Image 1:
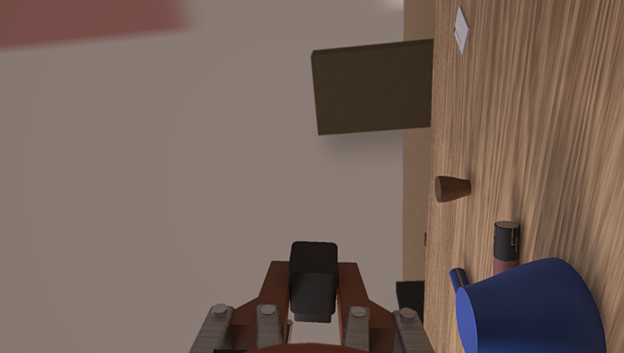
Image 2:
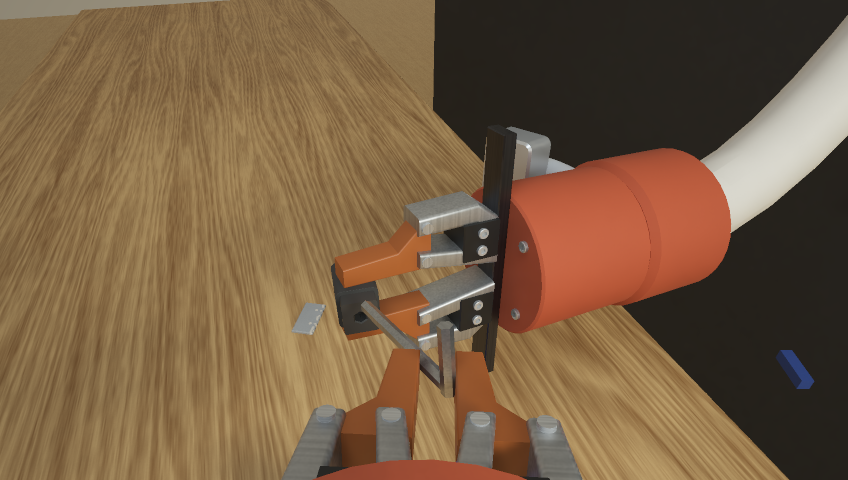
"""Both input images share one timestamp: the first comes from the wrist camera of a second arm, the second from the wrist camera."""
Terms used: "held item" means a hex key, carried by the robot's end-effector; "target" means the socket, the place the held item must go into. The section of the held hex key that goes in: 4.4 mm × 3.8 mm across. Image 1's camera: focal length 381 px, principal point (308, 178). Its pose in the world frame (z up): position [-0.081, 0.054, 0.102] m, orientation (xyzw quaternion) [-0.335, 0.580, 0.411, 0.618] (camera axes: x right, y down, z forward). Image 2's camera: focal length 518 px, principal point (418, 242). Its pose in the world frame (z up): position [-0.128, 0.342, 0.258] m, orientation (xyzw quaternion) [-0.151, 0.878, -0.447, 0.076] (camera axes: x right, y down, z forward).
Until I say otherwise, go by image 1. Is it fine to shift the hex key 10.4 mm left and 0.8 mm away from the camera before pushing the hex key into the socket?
No. That move goes the wrong way. Tilt the hex key's tail end 10 degrees right and 16 degrees away from the camera, pivoting on its tip. Shift the hex key 10.4 mm right and 0.8 mm away from the camera. Then guide it straight in.
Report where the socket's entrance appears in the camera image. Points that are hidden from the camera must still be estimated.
(313, 308)
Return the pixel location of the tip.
(288, 321)
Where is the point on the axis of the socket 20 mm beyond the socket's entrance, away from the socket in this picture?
(313, 339)
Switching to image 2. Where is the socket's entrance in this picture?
(360, 317)
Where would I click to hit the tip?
(365, 305)
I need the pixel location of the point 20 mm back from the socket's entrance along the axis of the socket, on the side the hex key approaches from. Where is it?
(368, 352)
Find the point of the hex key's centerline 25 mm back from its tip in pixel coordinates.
(397, 336)
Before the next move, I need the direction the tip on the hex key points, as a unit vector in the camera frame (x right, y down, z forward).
[-0.49, -0.30, 0.82]
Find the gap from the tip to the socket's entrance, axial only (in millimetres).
6.7
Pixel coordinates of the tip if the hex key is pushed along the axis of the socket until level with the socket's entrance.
(363, 295)
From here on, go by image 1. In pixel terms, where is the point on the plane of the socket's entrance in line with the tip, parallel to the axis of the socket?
(287, 310)
